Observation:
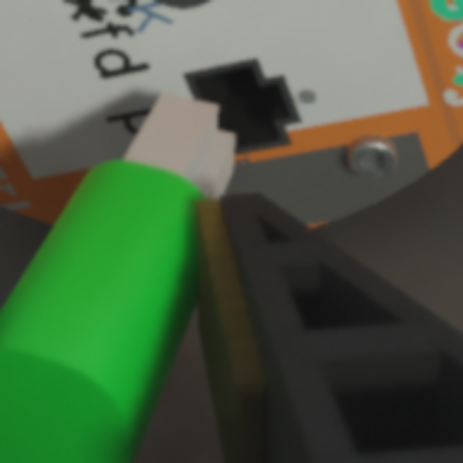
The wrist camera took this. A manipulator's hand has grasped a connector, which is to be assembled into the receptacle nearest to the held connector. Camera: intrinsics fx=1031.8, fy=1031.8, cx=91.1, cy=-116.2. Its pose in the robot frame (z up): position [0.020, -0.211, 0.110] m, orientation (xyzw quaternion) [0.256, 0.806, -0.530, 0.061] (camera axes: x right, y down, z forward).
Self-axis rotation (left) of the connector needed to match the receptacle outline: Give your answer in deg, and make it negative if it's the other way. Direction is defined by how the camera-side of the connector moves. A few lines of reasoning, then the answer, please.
Across its leading end, its midline runs from (152, 132) to (225, 149)
Matched to the receptacle, that would run from (153, 143) to (223, 137)
So it's rolled about 20° right
So: 20
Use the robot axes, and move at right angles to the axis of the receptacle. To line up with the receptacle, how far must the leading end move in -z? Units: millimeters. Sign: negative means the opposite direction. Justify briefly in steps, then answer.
Move right ≈ 5.7 mm, along [-0.81, 0.47, -0.35]
Move away from the camera ≈ 1.6 mm, along [0.30, -0.18, -0.94]
z: 5.7 × -0.35 + 1.6 × -0.94 = -3.5 mm
So: 3.5
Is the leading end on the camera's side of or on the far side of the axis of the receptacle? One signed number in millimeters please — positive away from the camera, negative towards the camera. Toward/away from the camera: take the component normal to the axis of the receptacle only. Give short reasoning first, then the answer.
Leading end at (188, 140), receptacle at (238, 109)
Gap along the axis ≈ 7.7 mm
Pushed straight in, it lands at (191, 95)
Its miss has a component of 9.8 px towards the camera
Scale that way ≈ 6.14 px/mm
Offset = 9.8 / 6.14 = 1.6 mm
So: -1.6
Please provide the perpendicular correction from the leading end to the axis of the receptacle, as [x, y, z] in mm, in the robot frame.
[-4.1, 2.4, -3.5]
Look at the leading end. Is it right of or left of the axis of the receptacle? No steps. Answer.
Left
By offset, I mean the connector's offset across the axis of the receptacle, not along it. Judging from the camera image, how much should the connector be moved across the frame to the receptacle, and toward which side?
5.7 mm toward the right
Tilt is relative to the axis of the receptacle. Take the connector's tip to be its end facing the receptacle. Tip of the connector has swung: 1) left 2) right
2
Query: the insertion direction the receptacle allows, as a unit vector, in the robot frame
[-0.51, -0.86, 0.00]
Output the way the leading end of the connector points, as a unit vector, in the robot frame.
[-0.62, -0.75, -0.24]
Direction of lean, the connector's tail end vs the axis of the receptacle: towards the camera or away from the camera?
Towards
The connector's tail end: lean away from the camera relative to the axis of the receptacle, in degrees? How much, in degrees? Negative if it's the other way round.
-10
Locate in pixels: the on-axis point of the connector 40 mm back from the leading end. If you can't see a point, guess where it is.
(53, 406)
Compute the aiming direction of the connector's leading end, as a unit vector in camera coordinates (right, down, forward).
[0.36, -0.33, 0.87]
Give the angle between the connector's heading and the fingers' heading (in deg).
24°
